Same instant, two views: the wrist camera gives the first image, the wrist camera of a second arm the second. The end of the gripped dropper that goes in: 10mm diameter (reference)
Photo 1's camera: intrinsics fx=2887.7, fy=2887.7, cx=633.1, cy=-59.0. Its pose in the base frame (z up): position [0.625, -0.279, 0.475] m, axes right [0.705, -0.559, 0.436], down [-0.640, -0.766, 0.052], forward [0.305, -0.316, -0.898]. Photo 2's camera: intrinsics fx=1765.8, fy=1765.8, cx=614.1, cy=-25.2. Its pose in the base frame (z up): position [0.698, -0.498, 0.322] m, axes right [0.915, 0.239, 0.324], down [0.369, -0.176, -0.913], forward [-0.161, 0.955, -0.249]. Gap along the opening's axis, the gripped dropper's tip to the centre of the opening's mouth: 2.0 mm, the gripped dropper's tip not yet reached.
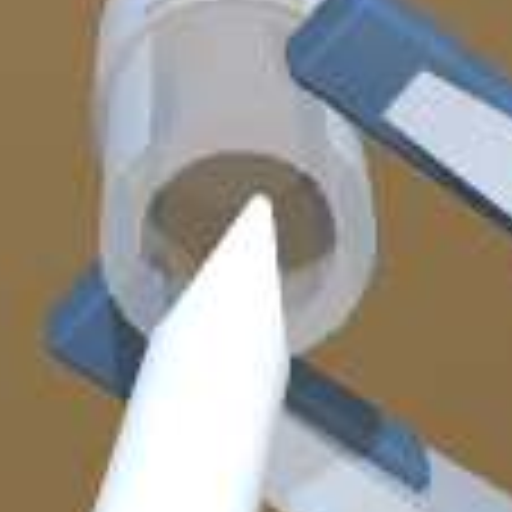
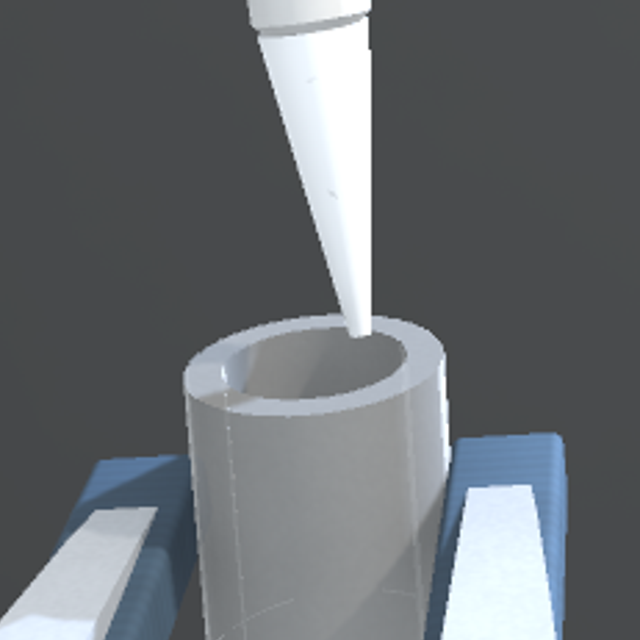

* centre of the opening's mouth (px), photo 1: (238, 242)
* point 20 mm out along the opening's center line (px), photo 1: (243, 341)
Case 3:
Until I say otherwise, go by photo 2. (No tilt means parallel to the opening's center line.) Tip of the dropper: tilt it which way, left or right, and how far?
5° to the left
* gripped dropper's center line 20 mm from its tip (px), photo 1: (232, 310)
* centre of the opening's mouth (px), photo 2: (315, 361)
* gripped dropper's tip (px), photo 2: (360, 333)
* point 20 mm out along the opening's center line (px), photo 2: (299, 149)
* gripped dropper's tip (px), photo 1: (260, 208)
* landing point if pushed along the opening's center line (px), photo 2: (362, 355)
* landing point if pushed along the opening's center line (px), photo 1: (259, 198)
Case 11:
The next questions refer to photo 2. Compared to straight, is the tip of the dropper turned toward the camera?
Yes
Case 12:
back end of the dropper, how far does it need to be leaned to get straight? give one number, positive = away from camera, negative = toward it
-6°
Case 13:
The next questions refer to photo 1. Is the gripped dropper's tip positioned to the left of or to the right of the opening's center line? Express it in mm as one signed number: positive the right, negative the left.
+1.9
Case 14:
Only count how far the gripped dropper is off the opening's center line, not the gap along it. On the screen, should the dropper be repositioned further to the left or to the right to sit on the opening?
It should be repositioned further to the left.
